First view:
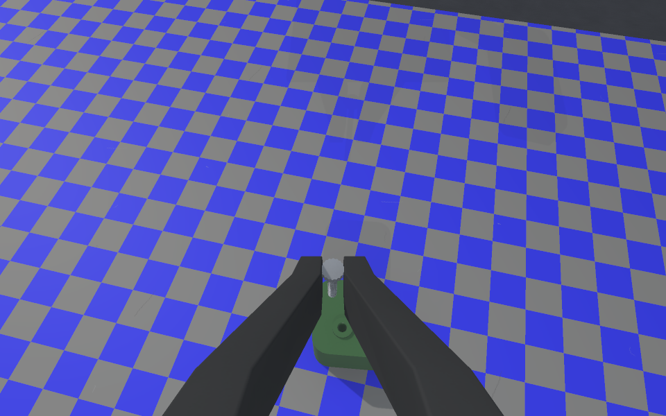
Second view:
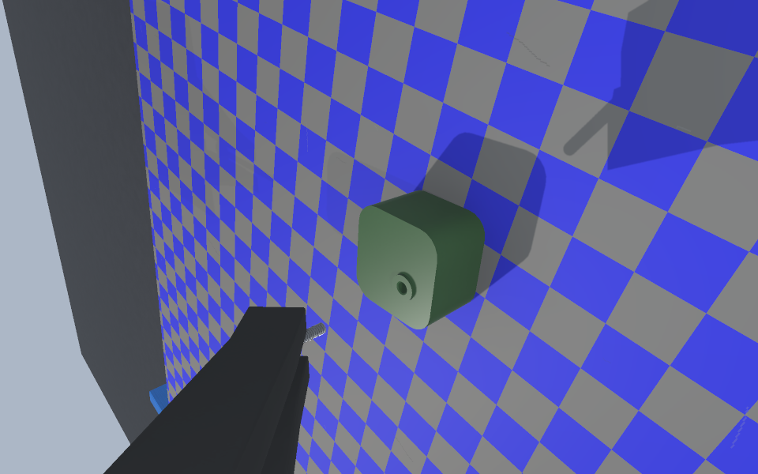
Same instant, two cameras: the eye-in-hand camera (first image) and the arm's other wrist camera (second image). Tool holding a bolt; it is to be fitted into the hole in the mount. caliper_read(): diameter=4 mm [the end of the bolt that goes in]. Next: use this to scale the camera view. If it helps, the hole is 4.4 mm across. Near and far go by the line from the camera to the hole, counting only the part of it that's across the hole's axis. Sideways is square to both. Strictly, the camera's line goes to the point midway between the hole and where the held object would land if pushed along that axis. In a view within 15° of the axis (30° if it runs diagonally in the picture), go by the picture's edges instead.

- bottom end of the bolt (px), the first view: (332, 293)
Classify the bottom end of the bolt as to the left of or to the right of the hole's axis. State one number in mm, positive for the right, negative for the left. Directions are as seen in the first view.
-5.3
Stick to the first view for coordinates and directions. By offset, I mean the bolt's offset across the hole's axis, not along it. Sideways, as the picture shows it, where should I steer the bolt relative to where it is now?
Further right
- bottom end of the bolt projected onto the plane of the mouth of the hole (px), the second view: (391, 294)
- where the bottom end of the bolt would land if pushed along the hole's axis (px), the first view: (332, 316)
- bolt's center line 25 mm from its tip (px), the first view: (332, 270)
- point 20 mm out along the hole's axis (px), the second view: (360, 308)
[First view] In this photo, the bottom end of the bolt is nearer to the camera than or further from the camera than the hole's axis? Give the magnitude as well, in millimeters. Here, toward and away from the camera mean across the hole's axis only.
further, 5.3 mm
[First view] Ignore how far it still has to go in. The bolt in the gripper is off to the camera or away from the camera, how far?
Away from the camera, 5.3 mm.
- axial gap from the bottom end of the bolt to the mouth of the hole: 32.1 mm
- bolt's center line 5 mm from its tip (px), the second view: (310, 333)
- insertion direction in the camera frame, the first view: [0.00, 0.53, 0.85]
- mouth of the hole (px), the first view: (342, 327)
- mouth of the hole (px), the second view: (401, 288)
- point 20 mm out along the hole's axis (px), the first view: (343, 314)
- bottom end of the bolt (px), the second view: (322, 327)
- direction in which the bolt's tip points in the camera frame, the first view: [-0.01, 0.53, 0.85]
